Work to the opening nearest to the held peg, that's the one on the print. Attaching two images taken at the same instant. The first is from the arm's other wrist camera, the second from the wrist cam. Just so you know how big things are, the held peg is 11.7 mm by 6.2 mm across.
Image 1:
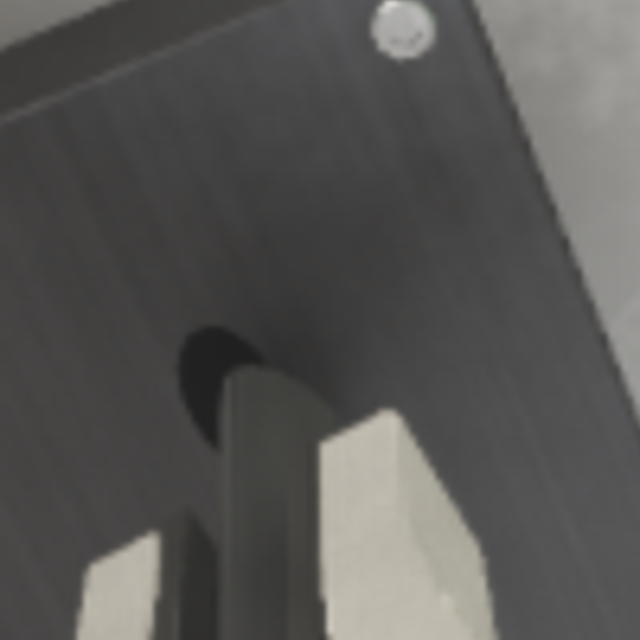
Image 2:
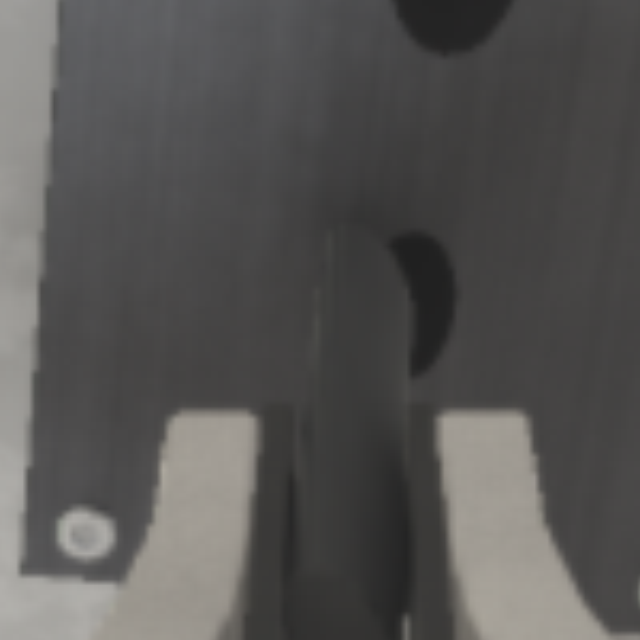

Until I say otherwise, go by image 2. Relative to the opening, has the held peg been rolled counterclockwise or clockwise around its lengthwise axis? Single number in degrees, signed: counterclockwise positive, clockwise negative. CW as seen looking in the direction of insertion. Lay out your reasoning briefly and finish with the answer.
Across its leading end, its midline runs from (333, 296) to (402, 271)
Matched to the opening, that would run from (330, 279) to (404, 288)
So it's rolled about 30° counterclockwise
Answer: 30
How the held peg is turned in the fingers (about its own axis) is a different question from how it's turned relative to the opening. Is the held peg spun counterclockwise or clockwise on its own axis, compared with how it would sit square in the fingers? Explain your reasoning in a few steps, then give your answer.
Across its leading end, its midline runs from (333, 296) to (402, 271)
Square in the fingers, that would run from (330, 283) to (405, 284)
So it's rolled about 23° counterclockwise
Answer: Counterclockwise
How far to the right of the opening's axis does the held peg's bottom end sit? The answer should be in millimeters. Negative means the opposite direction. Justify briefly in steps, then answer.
Leading end at (367, 284), opening at (408, 307)
Gap along the axis ≈ 1.8 mm
Pushed straight in, it lands at (367, 276)
Its miss has a component of 39.5 px left
Scale that way ≈ 12.11 px/mm
Offset = 39.5 / 12.11 = 3.3 mm
Answer: -3.3
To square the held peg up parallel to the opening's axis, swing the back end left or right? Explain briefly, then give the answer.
Leading end at (367, 284)
50 mm back along its center line: (344, 604)
If it were straight, that would be at (374, 577)
The difference has a component of 30.8 px left
At about 16.06 px/mm, that's 30.8 / 16.06 = 1.9 mm
Its back end leans asin(1.9 / 50) = 2° that way, so its leading end points right
Answer: Right
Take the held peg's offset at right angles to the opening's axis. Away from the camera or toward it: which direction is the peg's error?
Toward the camera.
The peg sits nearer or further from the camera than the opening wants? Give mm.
Nearer, 2.9 mm.
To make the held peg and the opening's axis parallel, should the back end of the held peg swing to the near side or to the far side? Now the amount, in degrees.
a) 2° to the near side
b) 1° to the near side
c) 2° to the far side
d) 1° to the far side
a
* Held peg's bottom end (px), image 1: (284, 413)
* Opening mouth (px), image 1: (231, 397)
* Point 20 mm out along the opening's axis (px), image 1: (226, 499)
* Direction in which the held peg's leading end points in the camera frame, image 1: [-0.05, -0.36, 0.93]
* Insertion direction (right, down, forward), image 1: [-0.04, -0.40, 0.91]
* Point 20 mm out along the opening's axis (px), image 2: (414, 407)
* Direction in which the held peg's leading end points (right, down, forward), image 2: [0.00, -0.44, 0.90]
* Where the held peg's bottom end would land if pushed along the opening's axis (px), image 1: (284, 405)
